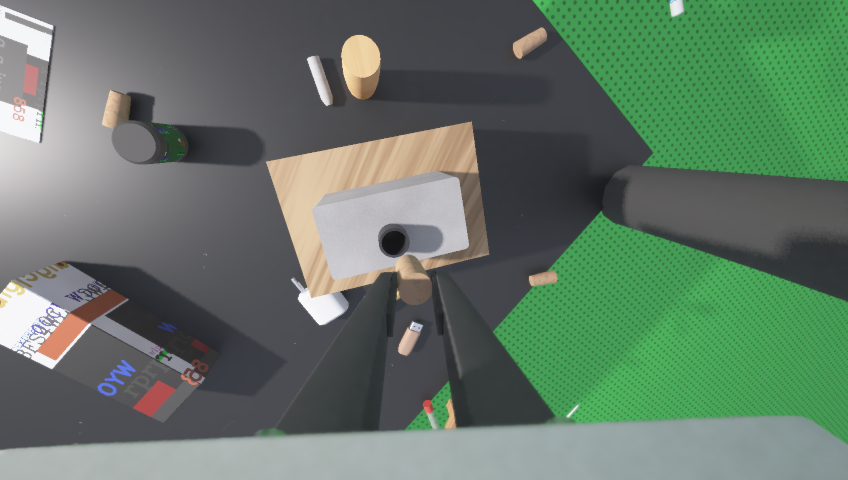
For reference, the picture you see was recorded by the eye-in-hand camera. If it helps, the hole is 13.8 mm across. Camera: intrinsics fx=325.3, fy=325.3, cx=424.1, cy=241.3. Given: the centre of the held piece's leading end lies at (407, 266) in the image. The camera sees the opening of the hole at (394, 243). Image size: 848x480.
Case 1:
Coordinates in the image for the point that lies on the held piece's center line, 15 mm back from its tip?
(412, 278)
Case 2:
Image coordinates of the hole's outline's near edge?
(390, 231)
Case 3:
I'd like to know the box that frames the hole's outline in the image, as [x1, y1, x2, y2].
[381, 230, 407, 255]
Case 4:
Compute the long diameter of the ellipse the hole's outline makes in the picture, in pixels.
26 px
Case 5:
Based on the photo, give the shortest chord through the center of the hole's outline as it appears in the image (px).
24 px
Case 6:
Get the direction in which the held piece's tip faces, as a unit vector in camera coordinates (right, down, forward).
[-0.17, -0.28, 0.95]
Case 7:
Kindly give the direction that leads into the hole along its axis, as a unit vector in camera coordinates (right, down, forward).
[-0.18, -0.28, 0.94]
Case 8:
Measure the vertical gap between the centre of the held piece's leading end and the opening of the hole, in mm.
25.3 mm
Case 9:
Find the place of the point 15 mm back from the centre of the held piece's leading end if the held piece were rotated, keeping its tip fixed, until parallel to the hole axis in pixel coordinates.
(412, 278)
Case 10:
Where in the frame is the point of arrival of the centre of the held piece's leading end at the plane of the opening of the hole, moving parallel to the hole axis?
(401, 250)
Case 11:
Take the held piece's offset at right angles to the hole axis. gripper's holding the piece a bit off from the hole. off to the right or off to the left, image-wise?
to the right
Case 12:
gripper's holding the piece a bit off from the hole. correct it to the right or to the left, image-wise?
to the left
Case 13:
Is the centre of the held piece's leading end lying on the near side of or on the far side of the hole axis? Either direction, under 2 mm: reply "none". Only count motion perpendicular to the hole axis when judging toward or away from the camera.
Far side
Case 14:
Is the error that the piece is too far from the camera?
Yes
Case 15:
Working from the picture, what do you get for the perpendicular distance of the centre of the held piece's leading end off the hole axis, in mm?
5.8 mm
